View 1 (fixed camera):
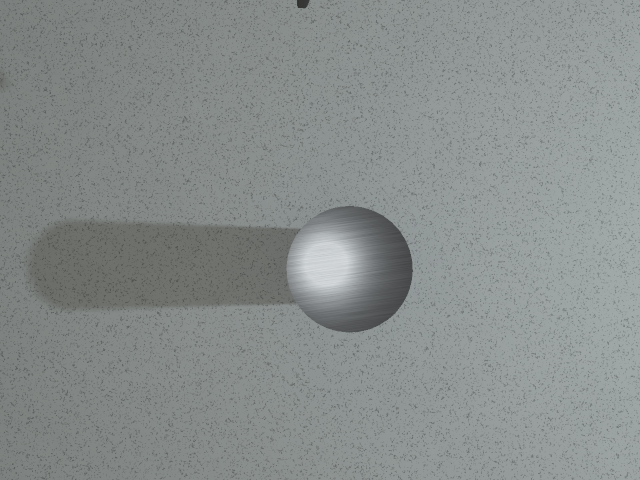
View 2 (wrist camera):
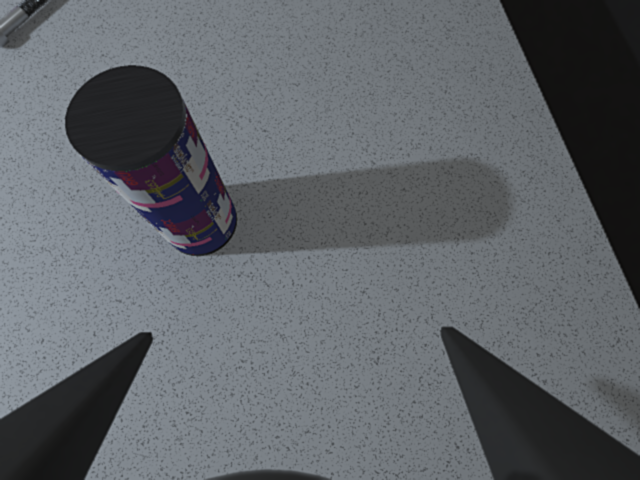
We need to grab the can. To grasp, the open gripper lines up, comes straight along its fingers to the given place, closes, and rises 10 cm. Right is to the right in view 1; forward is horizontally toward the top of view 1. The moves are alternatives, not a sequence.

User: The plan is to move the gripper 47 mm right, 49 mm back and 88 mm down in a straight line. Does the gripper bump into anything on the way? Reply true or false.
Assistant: false

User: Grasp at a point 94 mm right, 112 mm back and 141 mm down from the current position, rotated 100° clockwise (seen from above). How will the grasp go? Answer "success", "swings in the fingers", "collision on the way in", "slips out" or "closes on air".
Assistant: slips out

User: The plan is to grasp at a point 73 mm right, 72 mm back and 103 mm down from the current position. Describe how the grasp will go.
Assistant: The fingers miss it, and close on air.

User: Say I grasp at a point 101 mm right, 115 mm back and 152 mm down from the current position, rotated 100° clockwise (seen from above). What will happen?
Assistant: A finger hits the table on the way in.

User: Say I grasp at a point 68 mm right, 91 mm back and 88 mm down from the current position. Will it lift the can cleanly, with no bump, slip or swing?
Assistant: No.

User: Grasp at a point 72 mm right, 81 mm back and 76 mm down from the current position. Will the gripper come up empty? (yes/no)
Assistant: yes

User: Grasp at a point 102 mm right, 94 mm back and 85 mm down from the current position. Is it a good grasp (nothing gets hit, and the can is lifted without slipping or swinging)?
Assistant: No

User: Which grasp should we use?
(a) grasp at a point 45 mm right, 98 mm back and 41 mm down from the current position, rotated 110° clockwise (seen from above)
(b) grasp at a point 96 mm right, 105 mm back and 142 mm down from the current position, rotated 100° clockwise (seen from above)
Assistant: (a)

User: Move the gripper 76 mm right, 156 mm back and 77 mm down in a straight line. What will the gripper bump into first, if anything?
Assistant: The can

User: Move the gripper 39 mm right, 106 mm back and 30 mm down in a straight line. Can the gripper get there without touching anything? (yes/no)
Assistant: no

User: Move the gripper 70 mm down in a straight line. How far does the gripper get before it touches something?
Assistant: All the way

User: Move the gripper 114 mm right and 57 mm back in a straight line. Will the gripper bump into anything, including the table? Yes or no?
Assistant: No
